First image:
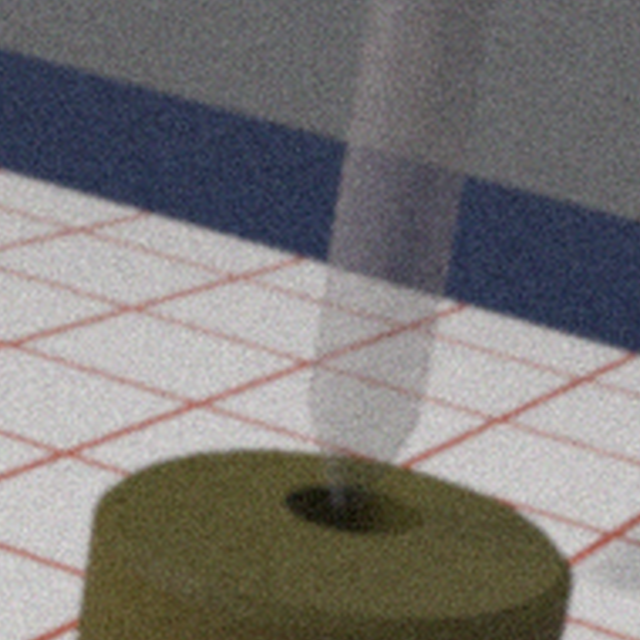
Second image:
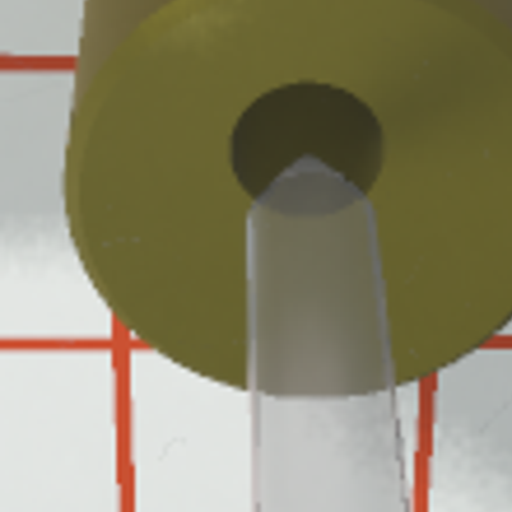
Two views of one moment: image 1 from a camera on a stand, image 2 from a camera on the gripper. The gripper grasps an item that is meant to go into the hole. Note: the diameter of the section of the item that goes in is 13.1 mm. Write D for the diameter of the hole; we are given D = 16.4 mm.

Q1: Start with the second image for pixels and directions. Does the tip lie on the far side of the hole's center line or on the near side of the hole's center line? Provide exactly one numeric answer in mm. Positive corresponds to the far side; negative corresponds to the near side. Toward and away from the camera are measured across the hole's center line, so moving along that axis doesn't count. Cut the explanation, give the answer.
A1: 1.6

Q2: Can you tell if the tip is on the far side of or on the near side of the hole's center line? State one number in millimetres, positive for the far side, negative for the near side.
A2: 1.6
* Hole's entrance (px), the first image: (353, 509)
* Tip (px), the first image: (348, 504)
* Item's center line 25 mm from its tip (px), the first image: (382, 298)
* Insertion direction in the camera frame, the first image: [-0.19, 0.95, 0.25]
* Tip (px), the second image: (307, 169)
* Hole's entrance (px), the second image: (307, 151)
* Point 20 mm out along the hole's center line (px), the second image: (314, 253)
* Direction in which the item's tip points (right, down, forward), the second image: [-0.08, -0.57, 0.82]
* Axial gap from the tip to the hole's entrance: 1.1 mm
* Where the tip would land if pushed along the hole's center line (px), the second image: (307, 164)
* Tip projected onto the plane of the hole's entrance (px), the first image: (346, 512)
